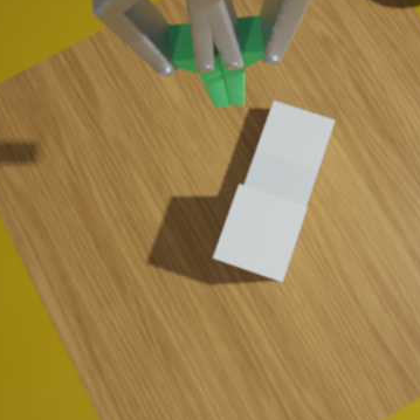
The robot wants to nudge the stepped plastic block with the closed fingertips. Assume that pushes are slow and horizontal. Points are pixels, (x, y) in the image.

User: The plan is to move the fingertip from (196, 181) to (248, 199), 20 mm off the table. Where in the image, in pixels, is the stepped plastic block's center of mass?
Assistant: (270, 207)

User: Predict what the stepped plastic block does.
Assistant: It slides along with almost no turn.
